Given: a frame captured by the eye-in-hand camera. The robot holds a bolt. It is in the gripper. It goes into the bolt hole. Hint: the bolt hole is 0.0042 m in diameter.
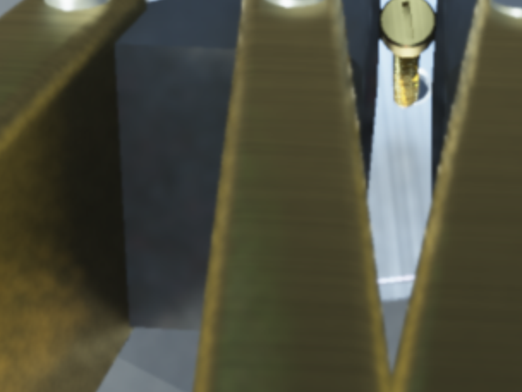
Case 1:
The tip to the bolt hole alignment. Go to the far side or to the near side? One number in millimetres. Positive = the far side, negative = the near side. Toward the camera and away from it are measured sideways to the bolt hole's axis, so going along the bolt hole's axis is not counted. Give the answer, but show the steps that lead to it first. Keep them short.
Tip at (405, 96), bolt hole at (413, 85)
Gap along the axis ≈ 9.9 mm
Pushed straight in, it lands at (404, 118)
Its miss has a component of 33.4 px to the near side
Scale that way ≈ 7.58 px/mm
Offset = 33.4 / 7.58 = 4.4 mm
Final answer: 4.4
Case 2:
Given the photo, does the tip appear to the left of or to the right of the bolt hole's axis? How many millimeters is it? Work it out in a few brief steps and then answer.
Tip at (405, 96), bolt hole at (413, 85)
Gap along the axis ≈ 9.9 mm
Pushed straight in, it lands at (404, 118)
Its miss has a component of 7.2 px left
Scale that way ≈ 7.84 px/mm
Offset = 7.2 / 7.84 = 0.9 mm
Final answer: 0.9 mm left
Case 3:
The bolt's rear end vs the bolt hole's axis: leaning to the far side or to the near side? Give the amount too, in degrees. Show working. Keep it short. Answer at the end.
If it were straight, the bolt would be seen about 17° from end-on
It's seen about 16° from end-on
Its rear end leans 17 - 16 = 1° to the near side, so its tip points to the far side
Final answer: 1° to the near side
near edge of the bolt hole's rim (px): (412, 101)
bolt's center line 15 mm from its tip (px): (406, 57)
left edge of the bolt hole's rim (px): (396, 84)
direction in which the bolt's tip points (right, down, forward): [0.01, 0.38, 0.93]
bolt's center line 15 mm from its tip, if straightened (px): (406, 56)
